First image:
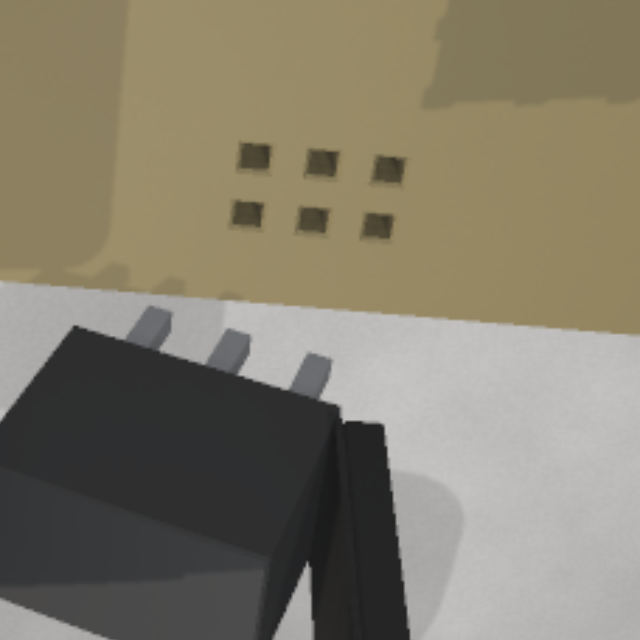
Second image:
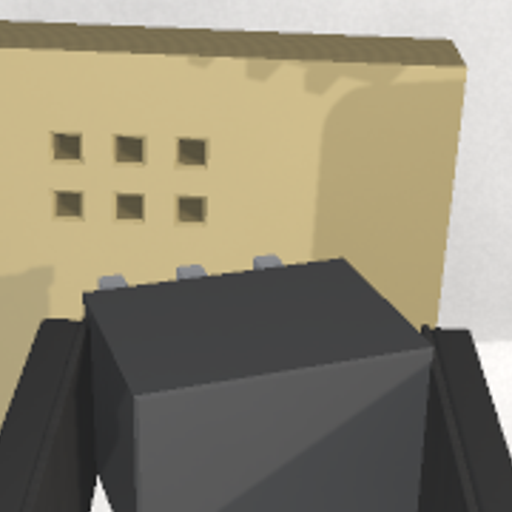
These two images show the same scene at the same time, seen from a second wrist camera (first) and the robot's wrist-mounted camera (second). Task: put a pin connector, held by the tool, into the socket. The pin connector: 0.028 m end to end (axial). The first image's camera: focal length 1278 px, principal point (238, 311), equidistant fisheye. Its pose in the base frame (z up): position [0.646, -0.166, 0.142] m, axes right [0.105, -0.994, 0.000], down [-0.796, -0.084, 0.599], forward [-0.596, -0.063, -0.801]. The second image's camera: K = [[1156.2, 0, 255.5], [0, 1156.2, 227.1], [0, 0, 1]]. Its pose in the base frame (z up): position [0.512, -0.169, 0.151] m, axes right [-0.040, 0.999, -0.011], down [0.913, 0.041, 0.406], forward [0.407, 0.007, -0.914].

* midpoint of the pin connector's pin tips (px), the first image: (234, 373)
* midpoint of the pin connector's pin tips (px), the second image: (188, 312)
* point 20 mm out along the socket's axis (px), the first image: (328, 292)
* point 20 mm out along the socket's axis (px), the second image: (109, 245)
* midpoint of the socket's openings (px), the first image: (318, 194)
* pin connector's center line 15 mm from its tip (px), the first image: (175, 474)
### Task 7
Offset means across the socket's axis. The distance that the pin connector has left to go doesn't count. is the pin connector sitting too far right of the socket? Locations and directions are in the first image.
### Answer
no
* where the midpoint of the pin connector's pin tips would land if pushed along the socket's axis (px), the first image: (235, 185)
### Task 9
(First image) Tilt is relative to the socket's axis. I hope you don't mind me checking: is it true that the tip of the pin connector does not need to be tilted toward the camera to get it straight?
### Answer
No
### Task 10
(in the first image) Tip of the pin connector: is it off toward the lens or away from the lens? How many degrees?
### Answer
Away from the lens, 2°
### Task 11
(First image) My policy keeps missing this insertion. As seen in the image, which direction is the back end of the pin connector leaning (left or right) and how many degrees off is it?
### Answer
Left, 20 degrees
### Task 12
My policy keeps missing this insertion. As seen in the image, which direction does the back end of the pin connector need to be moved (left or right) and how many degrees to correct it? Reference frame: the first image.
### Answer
Right, 20 degrees
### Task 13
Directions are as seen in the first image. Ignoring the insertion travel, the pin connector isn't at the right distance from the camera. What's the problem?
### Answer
It's too close to the camera.
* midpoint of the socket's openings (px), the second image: (128, 180)
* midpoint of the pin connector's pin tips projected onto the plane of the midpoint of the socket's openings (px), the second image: (206, 184)
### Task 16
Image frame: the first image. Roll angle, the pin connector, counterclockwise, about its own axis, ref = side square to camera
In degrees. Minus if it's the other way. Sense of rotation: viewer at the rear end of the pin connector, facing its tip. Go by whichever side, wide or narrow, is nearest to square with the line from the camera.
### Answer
18
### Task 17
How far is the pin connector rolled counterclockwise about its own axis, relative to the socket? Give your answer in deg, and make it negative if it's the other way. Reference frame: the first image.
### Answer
1
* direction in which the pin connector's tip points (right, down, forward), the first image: [0.34, -0.56, 0.76]
